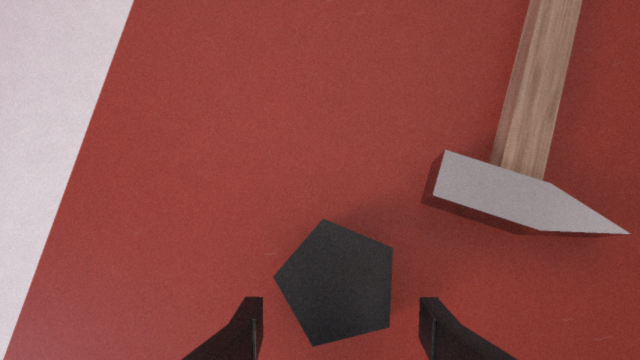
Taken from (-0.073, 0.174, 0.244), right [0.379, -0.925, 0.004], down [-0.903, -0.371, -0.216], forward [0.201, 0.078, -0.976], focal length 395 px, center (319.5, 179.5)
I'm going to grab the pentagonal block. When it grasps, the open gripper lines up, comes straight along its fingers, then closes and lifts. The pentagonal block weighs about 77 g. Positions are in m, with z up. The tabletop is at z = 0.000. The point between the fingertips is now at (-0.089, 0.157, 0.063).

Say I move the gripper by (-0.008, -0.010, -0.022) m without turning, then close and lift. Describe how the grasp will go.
The fingers miss it, and close on air.
